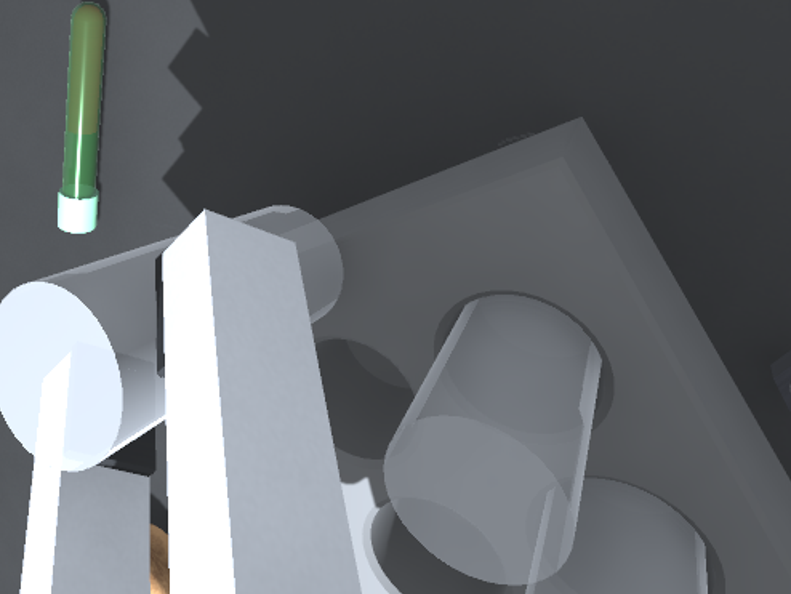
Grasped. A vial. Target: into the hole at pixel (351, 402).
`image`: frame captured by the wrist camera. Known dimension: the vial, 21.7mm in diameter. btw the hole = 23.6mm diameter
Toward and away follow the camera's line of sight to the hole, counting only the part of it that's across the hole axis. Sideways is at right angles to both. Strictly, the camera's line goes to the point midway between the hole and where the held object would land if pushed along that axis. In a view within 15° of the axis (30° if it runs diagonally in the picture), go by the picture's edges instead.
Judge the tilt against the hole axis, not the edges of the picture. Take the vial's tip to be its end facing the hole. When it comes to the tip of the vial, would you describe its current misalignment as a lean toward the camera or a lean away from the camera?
Away
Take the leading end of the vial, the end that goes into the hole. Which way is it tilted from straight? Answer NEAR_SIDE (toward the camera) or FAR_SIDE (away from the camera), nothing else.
FAR_SIDE
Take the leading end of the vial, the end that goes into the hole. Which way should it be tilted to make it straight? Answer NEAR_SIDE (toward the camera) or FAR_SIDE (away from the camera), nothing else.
NEAR_SIDE
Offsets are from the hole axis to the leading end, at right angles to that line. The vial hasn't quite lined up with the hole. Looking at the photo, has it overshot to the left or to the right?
It has overshot to the left.
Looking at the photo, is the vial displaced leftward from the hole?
Yes
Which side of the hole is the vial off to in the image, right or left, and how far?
Left, 23.8 mm
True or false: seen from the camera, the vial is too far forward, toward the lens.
True
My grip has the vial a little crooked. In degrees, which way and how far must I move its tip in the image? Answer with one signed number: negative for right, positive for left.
7°
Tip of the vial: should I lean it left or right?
Left.
